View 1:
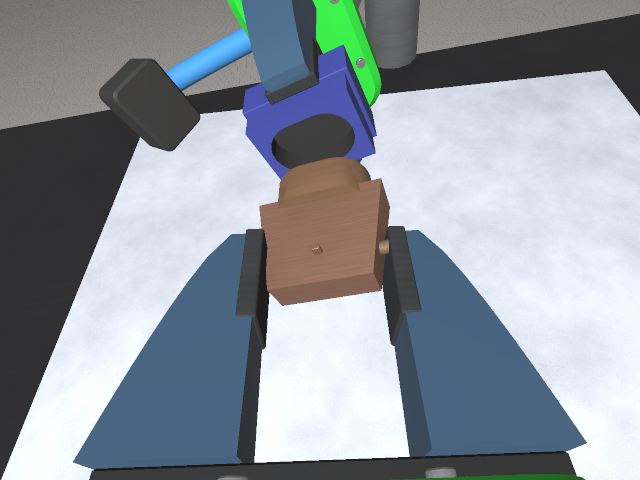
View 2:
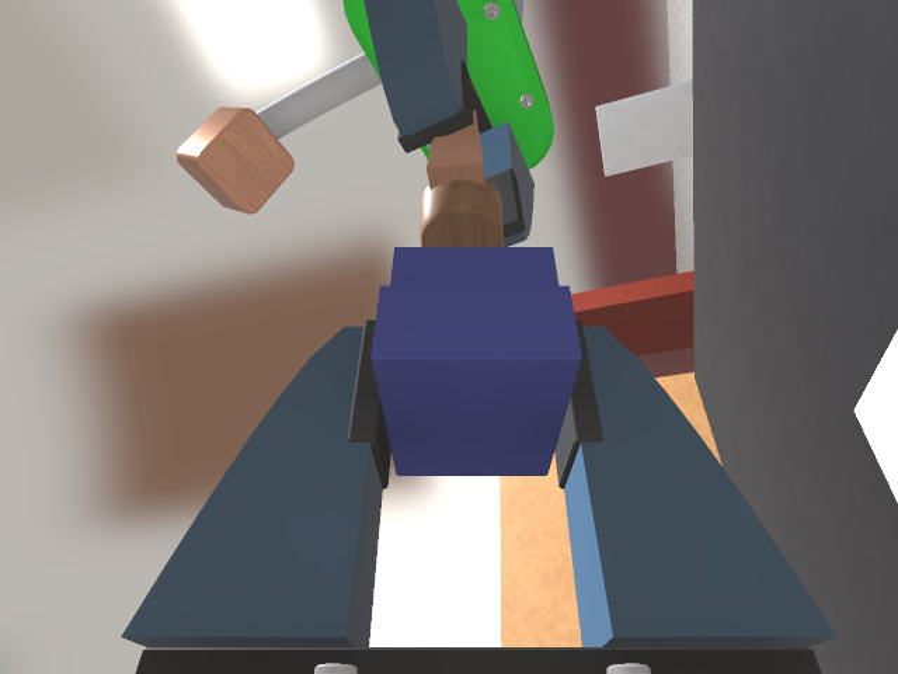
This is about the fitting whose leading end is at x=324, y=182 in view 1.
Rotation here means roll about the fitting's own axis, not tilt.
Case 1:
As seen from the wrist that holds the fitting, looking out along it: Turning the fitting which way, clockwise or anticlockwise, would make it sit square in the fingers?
clockwise

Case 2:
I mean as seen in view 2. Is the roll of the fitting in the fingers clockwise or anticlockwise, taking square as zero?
clockwise
